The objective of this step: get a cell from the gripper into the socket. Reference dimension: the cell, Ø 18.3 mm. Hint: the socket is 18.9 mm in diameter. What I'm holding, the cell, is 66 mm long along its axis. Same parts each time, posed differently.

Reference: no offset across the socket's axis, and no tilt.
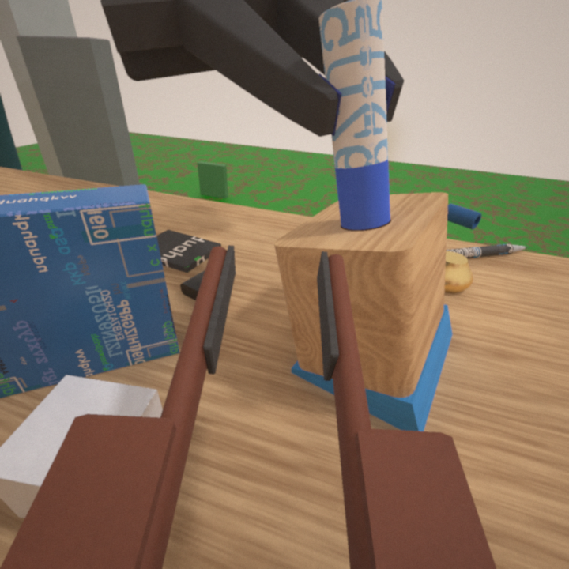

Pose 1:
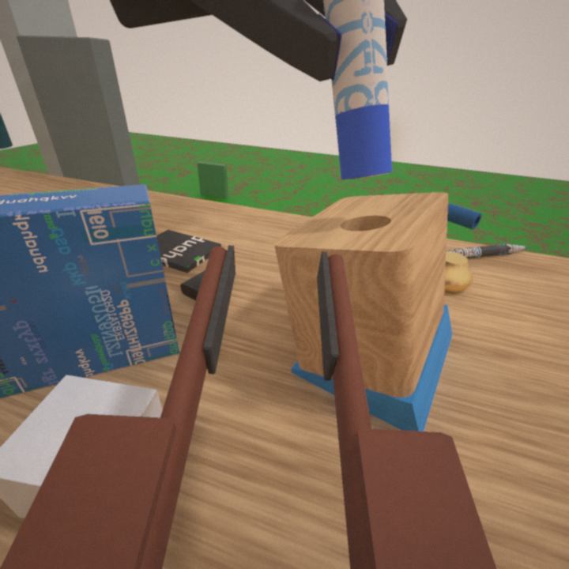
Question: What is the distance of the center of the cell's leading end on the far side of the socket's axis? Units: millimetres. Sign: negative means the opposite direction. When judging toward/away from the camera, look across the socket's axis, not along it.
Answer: 3.8
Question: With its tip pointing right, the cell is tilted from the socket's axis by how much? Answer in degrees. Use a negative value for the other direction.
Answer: 0
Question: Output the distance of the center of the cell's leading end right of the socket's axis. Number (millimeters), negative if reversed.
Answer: 1.6
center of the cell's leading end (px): x=366, y=176

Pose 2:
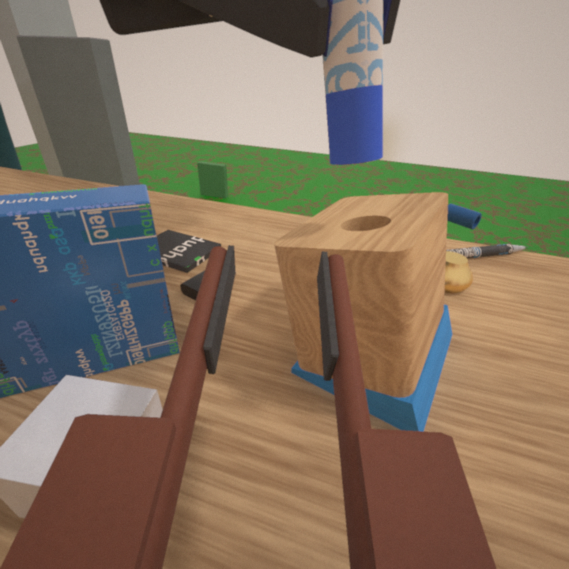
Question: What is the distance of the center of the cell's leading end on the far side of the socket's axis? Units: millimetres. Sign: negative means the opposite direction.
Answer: 0.5
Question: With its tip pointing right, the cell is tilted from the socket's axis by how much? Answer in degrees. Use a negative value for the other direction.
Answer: -2
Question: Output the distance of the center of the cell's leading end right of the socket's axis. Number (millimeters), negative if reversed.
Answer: -1.6
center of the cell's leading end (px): x=356, y=161

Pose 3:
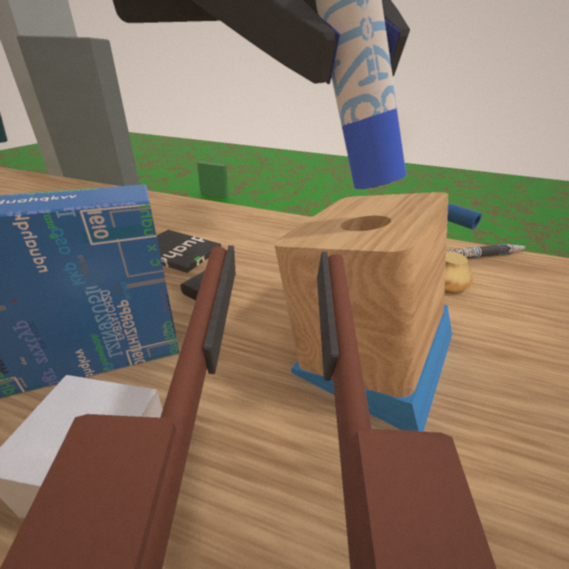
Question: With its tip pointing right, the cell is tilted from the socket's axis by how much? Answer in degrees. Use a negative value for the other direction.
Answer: 7
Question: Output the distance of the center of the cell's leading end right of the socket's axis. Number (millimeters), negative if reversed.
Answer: 6.1
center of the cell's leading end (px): x=379, y=181

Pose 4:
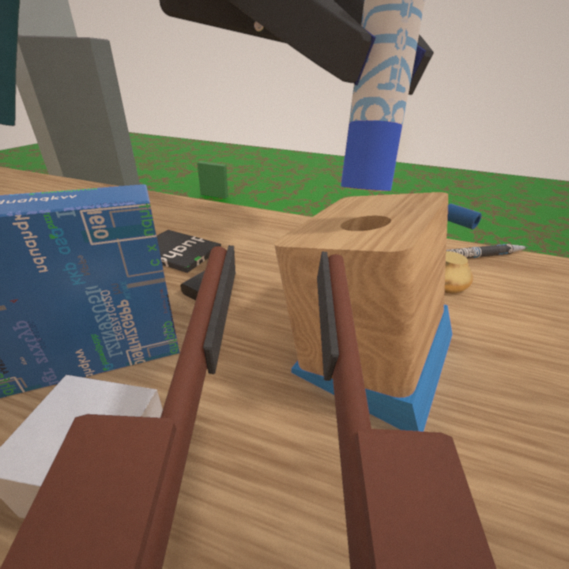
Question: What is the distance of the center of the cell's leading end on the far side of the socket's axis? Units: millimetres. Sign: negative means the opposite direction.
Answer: 2.5
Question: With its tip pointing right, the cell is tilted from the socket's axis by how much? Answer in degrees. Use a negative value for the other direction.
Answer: -13
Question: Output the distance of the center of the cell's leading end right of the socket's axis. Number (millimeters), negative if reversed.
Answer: 0.9
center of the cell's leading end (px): x=365, y=189

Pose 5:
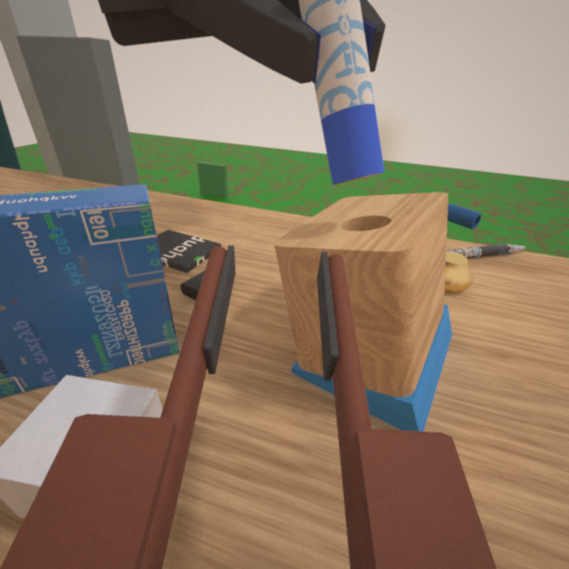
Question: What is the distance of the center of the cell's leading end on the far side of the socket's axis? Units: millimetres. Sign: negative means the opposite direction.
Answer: -1.6
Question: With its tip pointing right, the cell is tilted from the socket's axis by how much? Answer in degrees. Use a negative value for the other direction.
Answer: 5
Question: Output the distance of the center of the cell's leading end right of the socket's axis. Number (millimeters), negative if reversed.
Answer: -1.4
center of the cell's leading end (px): x=358, y=179

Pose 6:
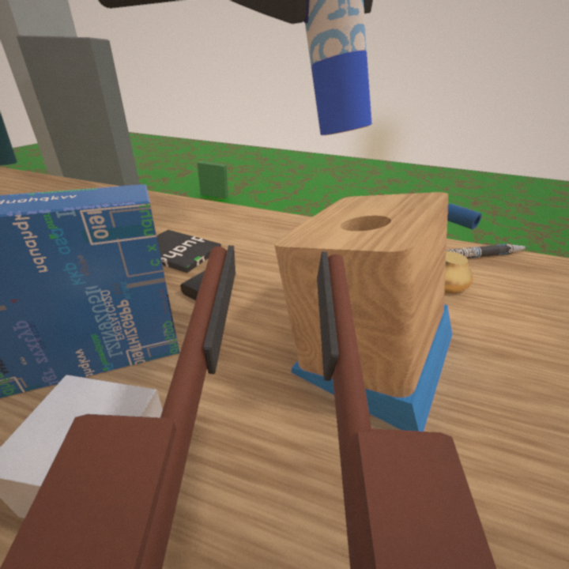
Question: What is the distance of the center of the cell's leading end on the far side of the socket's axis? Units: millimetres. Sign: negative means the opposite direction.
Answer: 6.4
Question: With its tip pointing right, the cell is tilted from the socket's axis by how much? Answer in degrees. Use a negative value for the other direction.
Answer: 1
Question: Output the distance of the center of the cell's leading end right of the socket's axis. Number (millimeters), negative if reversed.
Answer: -4.3
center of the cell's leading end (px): x=345, y=130

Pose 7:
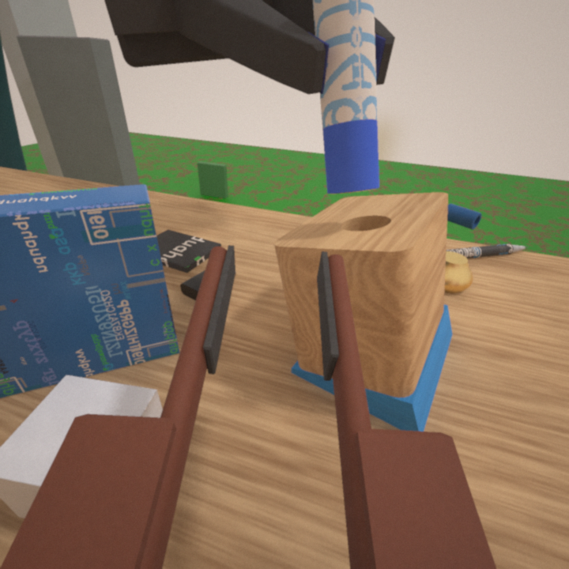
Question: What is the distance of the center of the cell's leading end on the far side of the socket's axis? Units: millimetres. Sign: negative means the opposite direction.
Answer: -2.4
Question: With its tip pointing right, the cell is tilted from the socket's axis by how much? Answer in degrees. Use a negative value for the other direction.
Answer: -2
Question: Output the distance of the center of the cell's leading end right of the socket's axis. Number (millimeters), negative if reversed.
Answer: -3.5
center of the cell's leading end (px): x=352, y=191
